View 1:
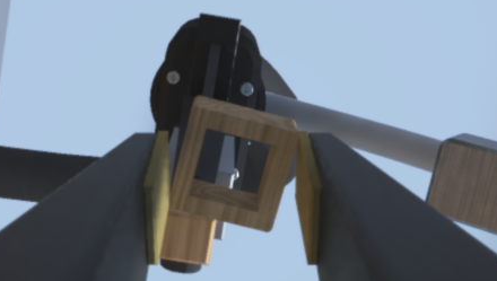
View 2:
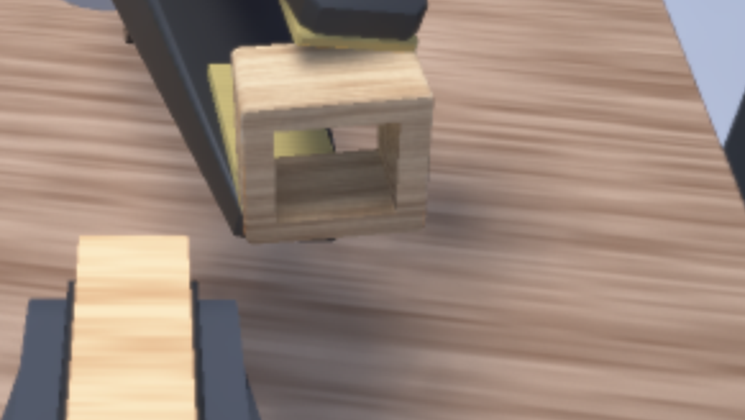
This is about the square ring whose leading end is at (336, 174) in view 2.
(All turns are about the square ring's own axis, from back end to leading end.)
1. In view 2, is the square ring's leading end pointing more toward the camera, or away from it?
Toward
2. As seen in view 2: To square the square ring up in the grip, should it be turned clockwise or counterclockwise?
Clockwise
